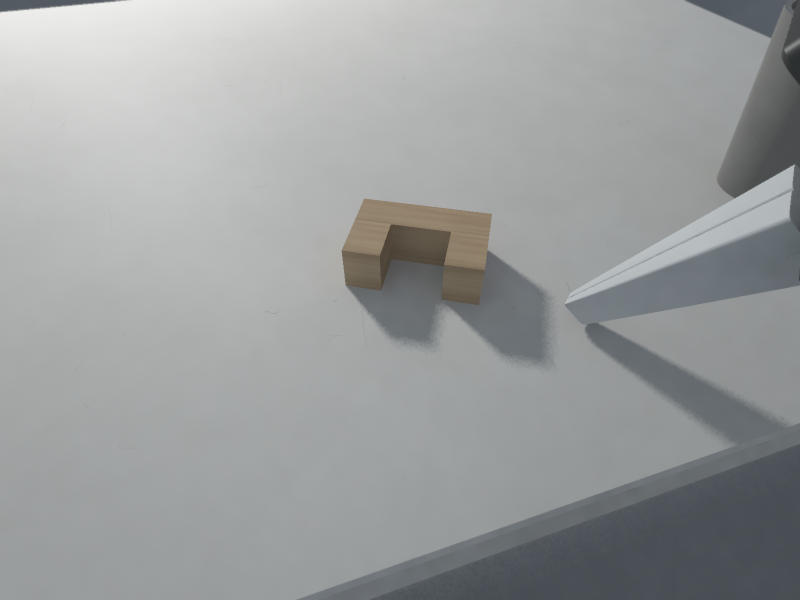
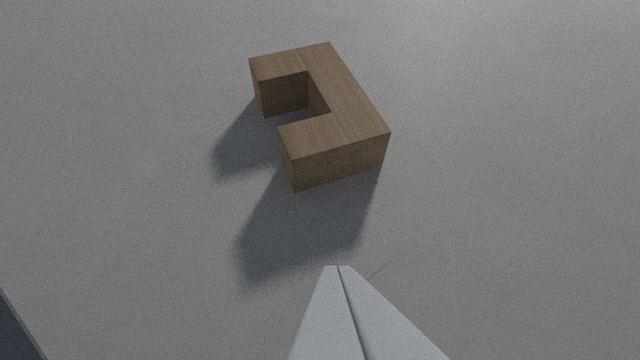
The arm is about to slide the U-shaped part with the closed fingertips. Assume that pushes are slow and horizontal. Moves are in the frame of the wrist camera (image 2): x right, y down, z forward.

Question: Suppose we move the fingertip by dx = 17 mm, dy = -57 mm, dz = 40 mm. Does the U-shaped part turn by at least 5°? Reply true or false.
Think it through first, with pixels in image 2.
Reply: The push goes from (336, 283) to (363, 153).
In image 2, it goes mostly up.
The center of mass is at (319, 109). Projected to the push's height, it's at (319, 119).
The push's line passes right of the center of mass.
Pushing up, right of the center of mass, turns it counterclockwise.
Answer: true

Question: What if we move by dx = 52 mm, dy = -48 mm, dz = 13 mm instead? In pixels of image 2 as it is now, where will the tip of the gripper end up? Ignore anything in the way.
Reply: (451, 167)

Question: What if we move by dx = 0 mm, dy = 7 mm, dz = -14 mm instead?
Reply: (338, 315)
